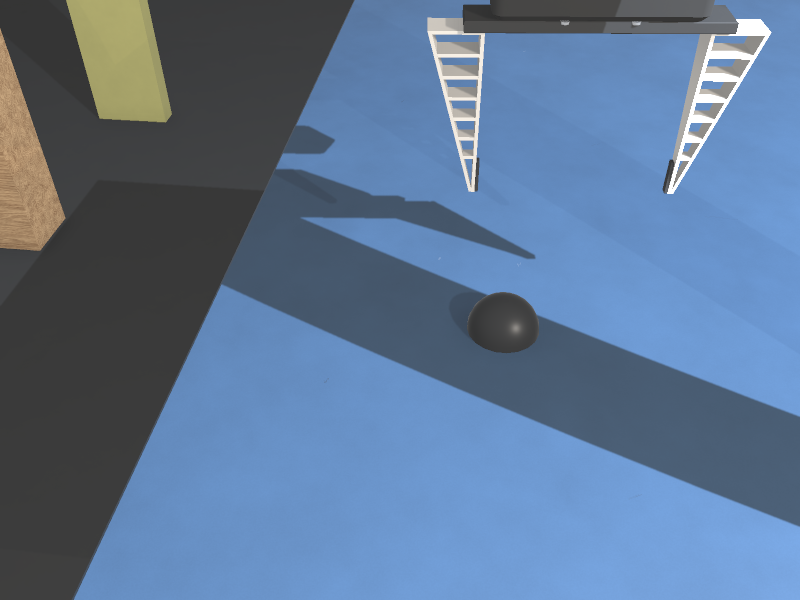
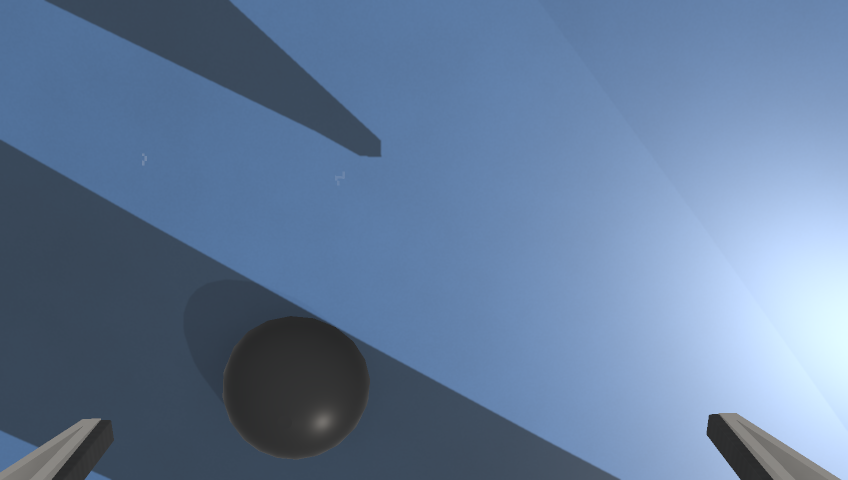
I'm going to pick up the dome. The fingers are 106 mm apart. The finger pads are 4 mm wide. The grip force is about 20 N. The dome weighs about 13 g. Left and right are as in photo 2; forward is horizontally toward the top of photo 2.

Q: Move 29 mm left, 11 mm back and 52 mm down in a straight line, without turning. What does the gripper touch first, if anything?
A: Nothing
